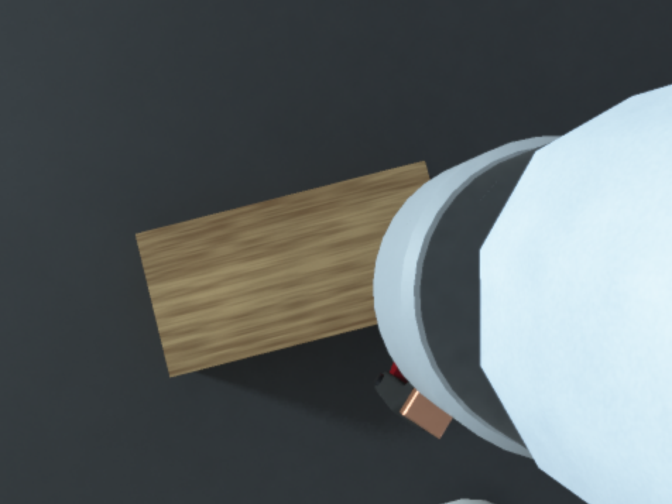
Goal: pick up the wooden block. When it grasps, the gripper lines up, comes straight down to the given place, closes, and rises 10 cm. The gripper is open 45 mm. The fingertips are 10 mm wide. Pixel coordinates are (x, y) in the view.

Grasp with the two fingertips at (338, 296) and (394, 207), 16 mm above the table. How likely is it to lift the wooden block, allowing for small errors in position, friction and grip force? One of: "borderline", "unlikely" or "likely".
unlikely
